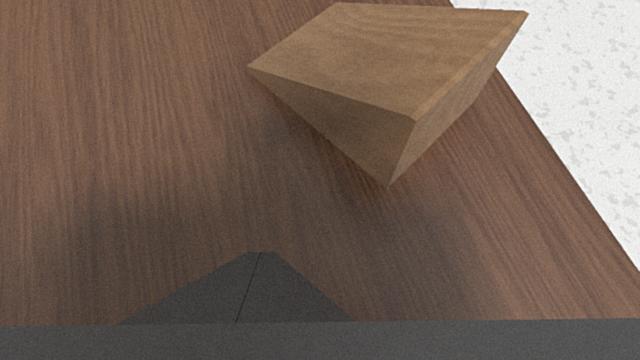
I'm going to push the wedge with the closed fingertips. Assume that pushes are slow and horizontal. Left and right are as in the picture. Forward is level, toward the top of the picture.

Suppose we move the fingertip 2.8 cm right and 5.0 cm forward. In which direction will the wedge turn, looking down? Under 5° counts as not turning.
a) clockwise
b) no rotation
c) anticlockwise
b

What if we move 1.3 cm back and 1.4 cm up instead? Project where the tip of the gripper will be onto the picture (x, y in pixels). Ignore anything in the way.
(247, 312)

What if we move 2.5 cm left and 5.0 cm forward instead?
(194, 103)
